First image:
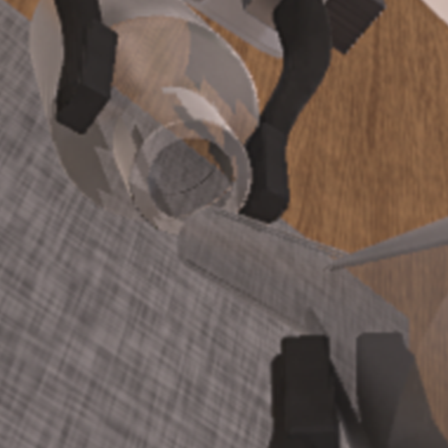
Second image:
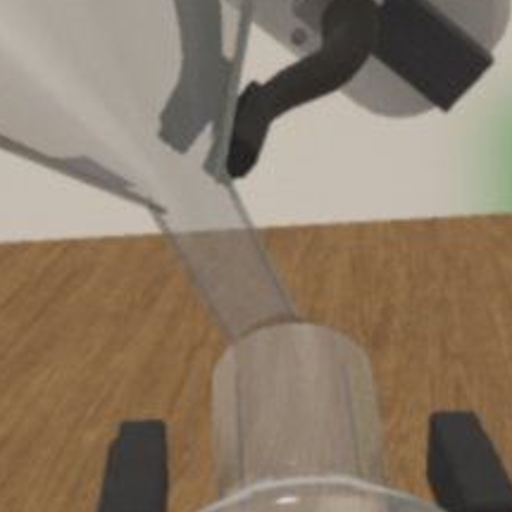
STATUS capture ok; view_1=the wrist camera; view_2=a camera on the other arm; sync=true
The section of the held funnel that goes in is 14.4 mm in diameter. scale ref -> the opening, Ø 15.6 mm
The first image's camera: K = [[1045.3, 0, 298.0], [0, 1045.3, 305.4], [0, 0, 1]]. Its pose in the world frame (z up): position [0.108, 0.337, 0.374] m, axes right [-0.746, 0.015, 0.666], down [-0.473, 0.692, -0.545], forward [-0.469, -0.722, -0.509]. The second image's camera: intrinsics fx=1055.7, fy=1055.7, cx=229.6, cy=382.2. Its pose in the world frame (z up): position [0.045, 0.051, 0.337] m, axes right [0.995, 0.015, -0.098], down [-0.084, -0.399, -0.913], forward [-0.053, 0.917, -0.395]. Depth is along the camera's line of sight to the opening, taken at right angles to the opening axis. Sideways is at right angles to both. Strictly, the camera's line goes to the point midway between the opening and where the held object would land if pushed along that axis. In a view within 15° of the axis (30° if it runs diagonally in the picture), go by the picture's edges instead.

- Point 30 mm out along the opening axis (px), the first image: [228, 242]
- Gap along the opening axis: 14 mm
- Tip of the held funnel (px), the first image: [204, 238]
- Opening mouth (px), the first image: [191, 180]
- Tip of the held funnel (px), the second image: [267, 337]
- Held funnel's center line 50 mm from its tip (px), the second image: [143, 109]
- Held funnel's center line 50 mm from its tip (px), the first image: [431, 343]
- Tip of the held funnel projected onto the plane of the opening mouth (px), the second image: [272, 404]
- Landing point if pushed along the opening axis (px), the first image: [189, 210]

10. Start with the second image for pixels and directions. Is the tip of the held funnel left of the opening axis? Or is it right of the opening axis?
Left

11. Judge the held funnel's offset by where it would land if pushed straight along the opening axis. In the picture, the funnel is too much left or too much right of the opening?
Too much left

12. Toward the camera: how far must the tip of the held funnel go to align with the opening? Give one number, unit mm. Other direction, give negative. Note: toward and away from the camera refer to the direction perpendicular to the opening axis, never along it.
5

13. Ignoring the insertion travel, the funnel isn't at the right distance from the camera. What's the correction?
Bring it closer to the camera.
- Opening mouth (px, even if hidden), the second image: [291, 379]
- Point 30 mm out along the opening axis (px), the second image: [279, 242]

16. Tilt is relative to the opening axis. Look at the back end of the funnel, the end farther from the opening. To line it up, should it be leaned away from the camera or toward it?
Away

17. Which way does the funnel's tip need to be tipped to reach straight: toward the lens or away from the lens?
Toward the lens, by 17°.
